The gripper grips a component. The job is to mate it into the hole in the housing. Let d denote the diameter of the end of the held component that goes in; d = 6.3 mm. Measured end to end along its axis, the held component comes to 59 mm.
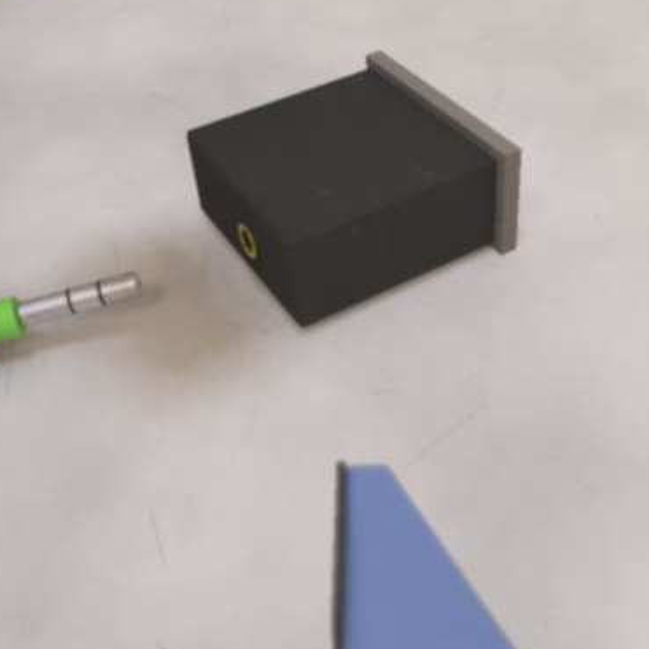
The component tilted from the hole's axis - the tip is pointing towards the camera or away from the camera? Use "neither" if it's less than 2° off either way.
Towards
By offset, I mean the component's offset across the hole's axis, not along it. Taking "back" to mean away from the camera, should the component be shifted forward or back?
forward
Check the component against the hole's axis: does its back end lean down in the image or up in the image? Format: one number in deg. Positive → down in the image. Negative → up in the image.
-7
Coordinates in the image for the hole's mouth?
(247, 241)
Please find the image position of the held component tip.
(140, 282)
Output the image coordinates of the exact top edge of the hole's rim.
(242, 228)
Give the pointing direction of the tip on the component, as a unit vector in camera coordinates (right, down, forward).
[0.96, -0.26, 0.08]
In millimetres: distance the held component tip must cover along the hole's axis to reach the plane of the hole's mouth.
28.3 mm
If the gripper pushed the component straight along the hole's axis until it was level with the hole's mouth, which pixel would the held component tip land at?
(244, 240)
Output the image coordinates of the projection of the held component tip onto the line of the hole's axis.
(142, 283)
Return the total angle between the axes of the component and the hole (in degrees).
19
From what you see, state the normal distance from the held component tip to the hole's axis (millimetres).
2.7
